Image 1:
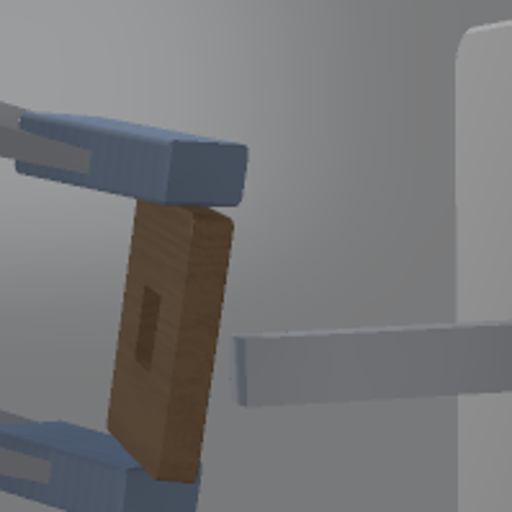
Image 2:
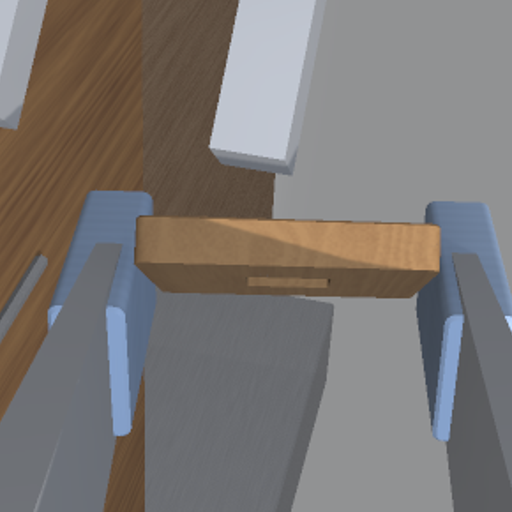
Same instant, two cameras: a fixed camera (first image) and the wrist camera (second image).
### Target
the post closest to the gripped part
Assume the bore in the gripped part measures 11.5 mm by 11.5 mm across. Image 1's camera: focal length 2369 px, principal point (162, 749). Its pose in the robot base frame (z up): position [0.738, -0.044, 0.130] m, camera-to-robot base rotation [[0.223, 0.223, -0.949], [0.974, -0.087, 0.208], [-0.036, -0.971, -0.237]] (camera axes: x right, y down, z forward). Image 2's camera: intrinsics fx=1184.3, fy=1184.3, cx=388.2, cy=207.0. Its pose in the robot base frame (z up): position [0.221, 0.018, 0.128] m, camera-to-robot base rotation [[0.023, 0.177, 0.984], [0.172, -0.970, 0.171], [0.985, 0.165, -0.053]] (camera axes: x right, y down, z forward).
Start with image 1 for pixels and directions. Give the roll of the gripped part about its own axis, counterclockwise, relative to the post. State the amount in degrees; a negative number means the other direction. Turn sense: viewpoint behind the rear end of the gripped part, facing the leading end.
-6

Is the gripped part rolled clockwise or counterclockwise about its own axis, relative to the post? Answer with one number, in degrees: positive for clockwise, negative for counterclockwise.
6

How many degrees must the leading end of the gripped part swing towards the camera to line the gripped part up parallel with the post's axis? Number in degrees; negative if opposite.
1

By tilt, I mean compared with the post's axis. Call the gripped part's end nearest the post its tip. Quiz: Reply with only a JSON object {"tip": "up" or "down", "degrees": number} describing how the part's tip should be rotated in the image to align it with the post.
{"tip": "up", "degrees": 9}

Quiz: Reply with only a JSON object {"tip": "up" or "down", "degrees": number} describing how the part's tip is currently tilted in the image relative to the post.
{"tip": "down", "degrees": 9}

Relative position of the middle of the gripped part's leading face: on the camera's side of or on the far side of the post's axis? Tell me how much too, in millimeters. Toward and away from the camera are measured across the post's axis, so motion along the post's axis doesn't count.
5 mm to the camera's side

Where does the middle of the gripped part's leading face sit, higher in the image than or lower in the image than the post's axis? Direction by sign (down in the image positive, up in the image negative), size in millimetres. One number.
-6

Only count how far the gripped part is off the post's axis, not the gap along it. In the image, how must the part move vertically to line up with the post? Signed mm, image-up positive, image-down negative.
-6 mm
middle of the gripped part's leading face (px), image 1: (185, 333)
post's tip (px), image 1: (237, 370)
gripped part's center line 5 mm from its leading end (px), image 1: (153, 329)
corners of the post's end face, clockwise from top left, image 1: (228, 334), (245, 338), (247, 407), (230, 401)
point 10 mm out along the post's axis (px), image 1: (174, 374)
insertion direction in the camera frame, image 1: [0.97, -0.09, 0.21]
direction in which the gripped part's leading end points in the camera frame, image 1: [0.97, 0.06, 0.25]
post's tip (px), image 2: (252, 162)
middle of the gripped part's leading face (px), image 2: (289, 240)
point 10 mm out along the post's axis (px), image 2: (238, 232)
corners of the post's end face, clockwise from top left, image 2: (209, 147), (284, 160), (292, 176), (221, 164)
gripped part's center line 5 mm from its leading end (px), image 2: (288, 275)
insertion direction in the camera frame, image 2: [0.17, -0.97, 0.17]
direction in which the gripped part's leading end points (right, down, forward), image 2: [0.02, -0.99, 0.17]
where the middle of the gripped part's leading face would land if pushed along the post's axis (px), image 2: (301, 177)
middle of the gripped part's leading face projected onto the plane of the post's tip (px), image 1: (244, 329)

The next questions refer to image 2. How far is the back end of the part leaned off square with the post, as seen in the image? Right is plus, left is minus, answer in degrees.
9°

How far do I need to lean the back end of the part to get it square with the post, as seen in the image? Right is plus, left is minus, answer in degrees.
-9°
